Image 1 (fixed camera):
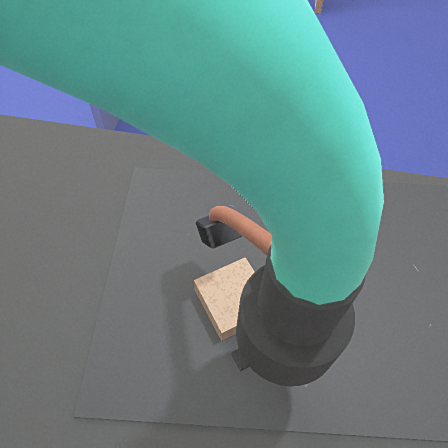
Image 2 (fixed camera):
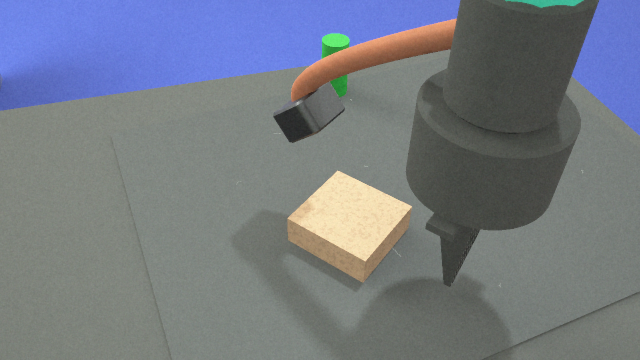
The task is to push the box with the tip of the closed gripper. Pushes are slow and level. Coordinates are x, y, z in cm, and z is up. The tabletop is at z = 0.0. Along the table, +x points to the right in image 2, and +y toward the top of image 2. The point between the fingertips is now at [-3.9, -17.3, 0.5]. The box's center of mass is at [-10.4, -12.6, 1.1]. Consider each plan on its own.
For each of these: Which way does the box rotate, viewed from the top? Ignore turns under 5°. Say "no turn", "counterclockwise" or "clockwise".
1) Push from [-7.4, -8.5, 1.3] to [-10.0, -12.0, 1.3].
no turn
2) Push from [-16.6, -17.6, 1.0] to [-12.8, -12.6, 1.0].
clockwise
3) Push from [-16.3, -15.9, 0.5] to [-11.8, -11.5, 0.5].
clockwise
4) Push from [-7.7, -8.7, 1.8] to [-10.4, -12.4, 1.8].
no turn
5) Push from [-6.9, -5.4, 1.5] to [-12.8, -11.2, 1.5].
counterclockwise
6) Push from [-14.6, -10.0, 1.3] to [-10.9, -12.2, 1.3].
no turn
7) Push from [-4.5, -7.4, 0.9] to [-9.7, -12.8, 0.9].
clockwise
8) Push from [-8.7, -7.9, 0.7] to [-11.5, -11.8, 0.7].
counterclockwise
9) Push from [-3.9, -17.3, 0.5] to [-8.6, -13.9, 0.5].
no turn
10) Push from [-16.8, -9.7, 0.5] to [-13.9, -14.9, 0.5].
counterclockwise
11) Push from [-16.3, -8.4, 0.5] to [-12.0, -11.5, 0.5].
no turn
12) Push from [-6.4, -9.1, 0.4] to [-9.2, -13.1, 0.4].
clockwise
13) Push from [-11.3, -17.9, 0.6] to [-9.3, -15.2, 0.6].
counterclockwise
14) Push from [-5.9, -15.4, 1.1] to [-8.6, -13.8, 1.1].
no turn
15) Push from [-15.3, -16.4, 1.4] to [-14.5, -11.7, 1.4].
clockwise
